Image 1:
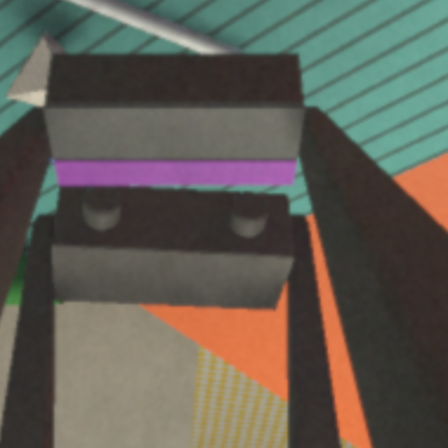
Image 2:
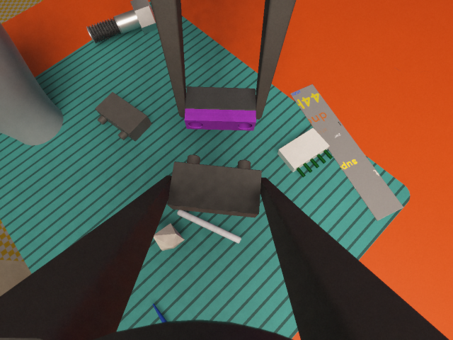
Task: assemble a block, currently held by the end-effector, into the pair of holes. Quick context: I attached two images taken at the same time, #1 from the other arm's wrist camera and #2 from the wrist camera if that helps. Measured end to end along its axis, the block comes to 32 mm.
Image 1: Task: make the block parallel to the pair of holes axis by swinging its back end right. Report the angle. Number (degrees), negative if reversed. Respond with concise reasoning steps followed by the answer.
Leading end at (176, 201)
30 mm back along its center line: (167, 269)
If it were straight, that would be at (178, 269)
The difference has a component of 10.8 px left
At about 4.26 px/mm, that's 10.8 / 4.26 = 2.5 mm
Its back end leans asin(2.5 / 30) = 5° that way, so its leading end points right
Answer: 5

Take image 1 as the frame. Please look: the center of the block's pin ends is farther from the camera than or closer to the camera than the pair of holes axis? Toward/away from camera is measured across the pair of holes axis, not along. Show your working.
Image 1: leading end at (176, 201), pair of holes at (176, 158)
Image 2: leading end at (219, 159), pair of holes at (220, 125)
Let g be the gap along the axis, d the offset away from image 1's camera, and s the offset to the right in image 1
s ≈ -0.1 mm
In image 1 it looks 9.0 mm out along the axis: 0.56 g - 0.83 d = 9.0
In image 2 it looks 20.3 mm out along the axis: 0.9 g + 0.44 d + 0.01 s = 20.3
Solving: g = 20.9 mm, d = 3.3 mm
Answer: Farther
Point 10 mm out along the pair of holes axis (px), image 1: (176, 186)
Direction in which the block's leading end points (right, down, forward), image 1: [0.08, -0.67, -0.74]
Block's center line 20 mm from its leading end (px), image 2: (215, 190)
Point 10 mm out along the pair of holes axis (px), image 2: (219, 140)
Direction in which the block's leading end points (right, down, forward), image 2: [0.10, -0.95, 0.30]
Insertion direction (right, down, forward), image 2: [0.01, -0.96, 0.29]
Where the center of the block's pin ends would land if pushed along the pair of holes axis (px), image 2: (220, 128)
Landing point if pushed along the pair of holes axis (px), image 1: (175, 143)
